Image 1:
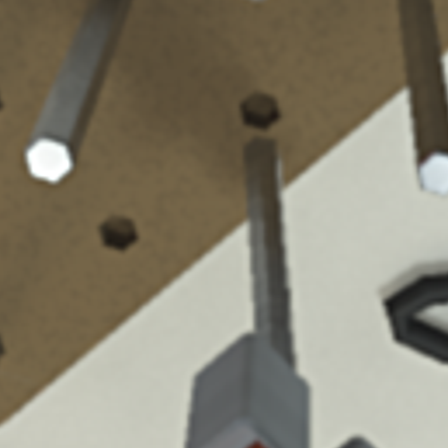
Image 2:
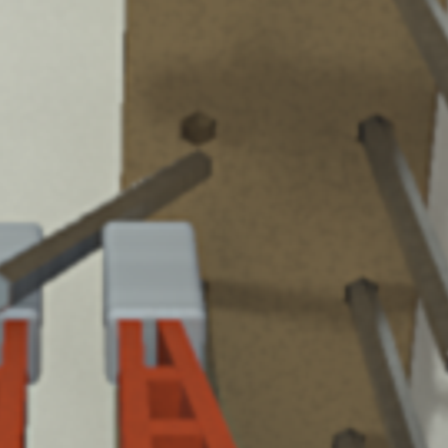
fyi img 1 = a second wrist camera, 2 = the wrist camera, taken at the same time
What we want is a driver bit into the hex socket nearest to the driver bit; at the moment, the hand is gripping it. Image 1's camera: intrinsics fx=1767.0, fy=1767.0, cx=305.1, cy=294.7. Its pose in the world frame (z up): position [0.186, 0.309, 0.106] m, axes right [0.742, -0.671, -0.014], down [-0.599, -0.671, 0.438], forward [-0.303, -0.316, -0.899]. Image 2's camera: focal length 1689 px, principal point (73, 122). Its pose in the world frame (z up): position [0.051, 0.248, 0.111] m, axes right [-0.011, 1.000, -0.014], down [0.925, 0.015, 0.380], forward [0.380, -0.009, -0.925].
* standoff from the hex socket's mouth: 11 mm
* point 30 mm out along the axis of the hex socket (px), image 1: (249, 213)
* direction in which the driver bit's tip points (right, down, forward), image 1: [-0.07, -0.75, 0.65]

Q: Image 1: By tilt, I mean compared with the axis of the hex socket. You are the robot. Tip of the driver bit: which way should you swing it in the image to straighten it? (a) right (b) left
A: a

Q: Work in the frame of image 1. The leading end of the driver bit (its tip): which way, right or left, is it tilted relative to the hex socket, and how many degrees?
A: Left, 6.9°

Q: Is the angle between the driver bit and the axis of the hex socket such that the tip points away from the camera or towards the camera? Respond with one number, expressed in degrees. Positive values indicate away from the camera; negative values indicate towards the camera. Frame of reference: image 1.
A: -22.6

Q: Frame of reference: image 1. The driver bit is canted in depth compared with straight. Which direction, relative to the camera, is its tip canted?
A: Toward the camera
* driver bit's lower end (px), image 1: (261, 147)
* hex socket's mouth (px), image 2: (198, 129)
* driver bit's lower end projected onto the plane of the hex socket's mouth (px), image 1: (264, 113)
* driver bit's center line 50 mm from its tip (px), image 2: (45, 260)
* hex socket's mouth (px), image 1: (260, 111)
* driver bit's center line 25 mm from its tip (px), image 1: (273, 321)
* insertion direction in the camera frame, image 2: [0.01, -0.38, 0.92]
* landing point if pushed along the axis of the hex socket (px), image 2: (193, 130)
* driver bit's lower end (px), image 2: (198, 165)
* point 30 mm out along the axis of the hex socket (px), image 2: (212, 233)

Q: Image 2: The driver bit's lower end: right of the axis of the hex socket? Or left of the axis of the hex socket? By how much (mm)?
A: left, 1 mm

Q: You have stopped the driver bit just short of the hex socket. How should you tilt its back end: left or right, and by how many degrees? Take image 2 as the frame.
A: Right, 17.8°
